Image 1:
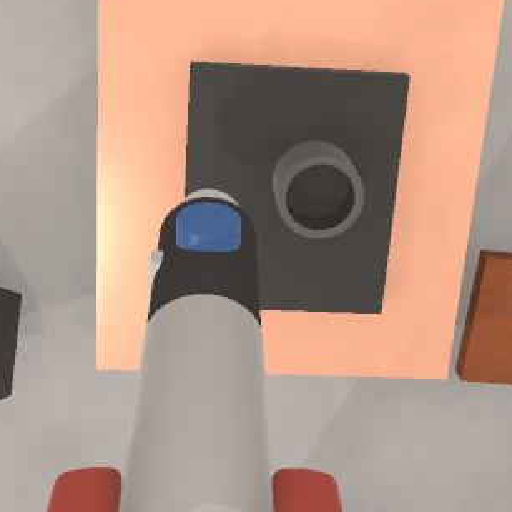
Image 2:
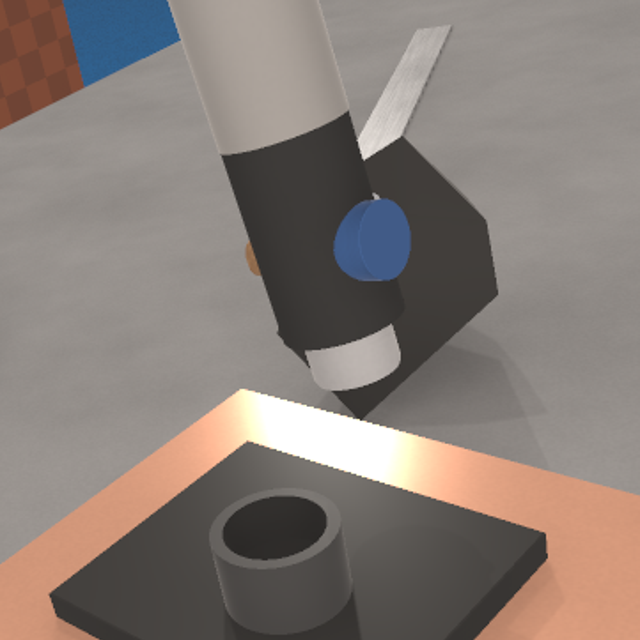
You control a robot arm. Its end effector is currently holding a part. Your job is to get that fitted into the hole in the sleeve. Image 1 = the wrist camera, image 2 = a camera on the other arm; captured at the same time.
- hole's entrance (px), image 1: (320,197)
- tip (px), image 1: (208,216)
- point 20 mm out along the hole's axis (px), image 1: (334,234)
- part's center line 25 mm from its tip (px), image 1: (205,297)
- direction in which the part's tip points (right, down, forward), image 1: [-0.03, -0.47, 0.88]
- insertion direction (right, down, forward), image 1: [-0.05, -0.29, 0.95]
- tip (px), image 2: (358,370)
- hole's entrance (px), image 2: (274,526)
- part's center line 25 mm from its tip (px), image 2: (307,207)
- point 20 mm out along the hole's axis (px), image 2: (248,402)
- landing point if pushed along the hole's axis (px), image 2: (369,441)
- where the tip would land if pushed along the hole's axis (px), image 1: (209,195)
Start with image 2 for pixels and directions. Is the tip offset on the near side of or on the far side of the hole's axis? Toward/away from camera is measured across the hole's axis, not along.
far side
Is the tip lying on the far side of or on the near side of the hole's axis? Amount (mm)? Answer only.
17.3 mm to the far side
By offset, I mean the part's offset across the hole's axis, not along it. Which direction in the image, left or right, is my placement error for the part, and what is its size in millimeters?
Right, 15.3 mm
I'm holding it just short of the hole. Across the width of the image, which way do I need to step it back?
To the left.
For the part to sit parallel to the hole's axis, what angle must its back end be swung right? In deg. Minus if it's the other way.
7.5
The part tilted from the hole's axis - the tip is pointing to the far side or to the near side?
near side
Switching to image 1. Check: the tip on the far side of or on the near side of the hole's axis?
near side
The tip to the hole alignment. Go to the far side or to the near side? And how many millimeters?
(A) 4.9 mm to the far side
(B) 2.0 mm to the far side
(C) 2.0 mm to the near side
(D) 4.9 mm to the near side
A
